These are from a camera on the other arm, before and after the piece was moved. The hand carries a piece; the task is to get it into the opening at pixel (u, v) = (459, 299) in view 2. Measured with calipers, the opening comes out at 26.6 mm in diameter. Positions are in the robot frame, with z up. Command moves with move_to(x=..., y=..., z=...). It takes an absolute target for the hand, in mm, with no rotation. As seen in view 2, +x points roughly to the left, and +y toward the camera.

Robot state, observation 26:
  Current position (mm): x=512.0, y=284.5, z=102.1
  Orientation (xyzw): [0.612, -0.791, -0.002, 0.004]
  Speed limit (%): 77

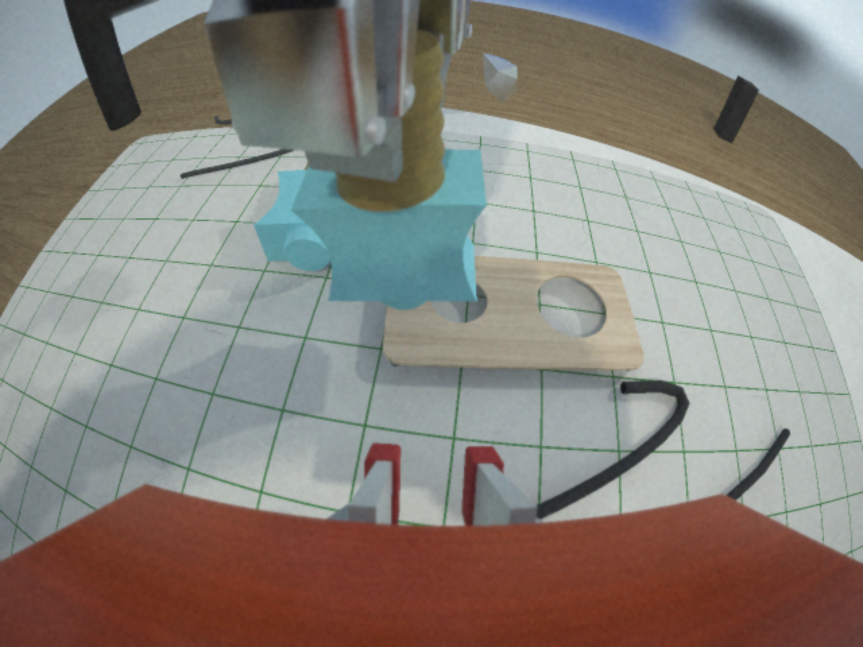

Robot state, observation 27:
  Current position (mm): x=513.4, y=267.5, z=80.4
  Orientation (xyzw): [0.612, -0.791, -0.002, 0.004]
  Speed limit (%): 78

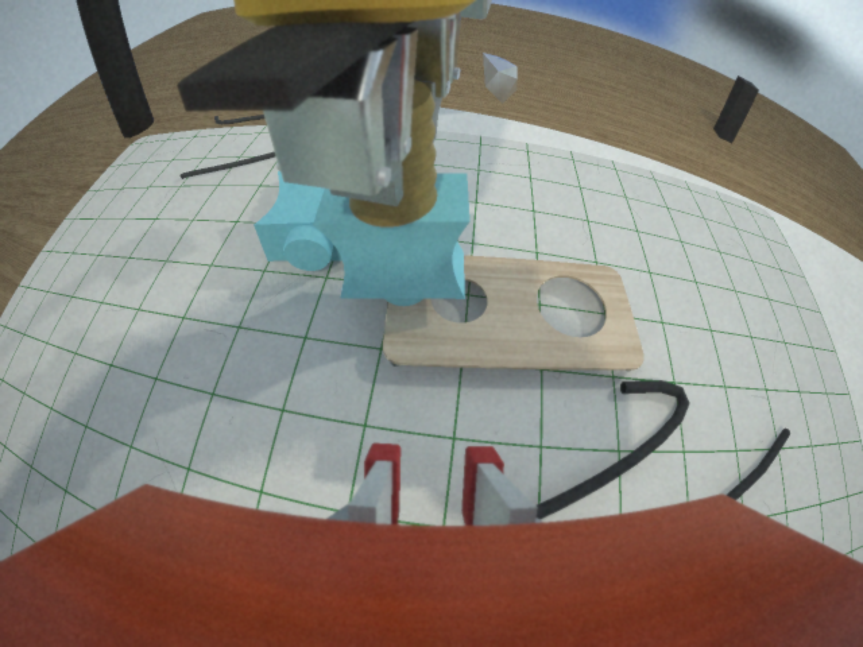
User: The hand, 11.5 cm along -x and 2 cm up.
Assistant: move_to(x=398.4, y=267.5, z=100.4)

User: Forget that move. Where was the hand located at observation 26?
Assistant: x=512.0, y=284.5, z=102.1

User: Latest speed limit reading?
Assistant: 78%
